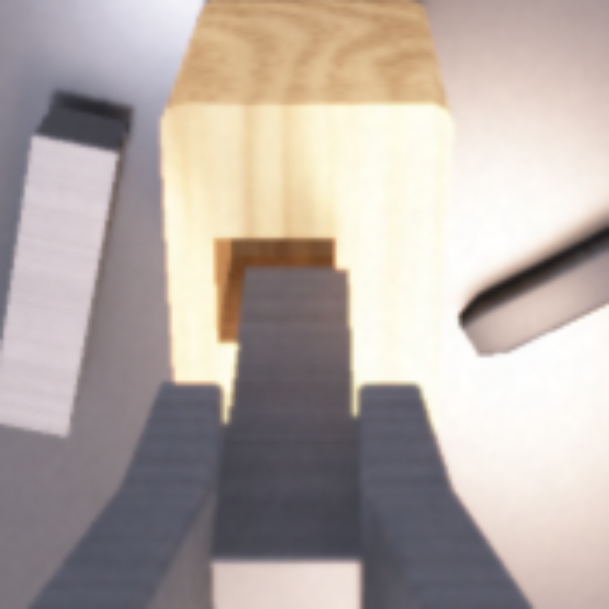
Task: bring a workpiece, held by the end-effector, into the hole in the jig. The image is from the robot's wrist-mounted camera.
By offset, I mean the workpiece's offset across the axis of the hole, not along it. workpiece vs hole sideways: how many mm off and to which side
3.7 mm, right
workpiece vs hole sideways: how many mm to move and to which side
3.7 mm, left
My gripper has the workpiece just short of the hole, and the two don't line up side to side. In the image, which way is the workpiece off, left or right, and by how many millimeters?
Right, 3.7 mm
